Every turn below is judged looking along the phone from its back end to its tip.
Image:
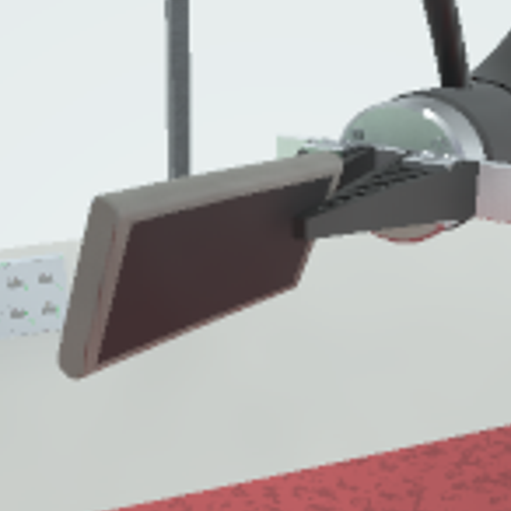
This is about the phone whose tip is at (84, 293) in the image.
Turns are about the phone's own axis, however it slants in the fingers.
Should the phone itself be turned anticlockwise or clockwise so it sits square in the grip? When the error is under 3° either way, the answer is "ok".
Clockwise
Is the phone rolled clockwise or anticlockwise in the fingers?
Anticlockwise
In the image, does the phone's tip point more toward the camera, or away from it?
Toward
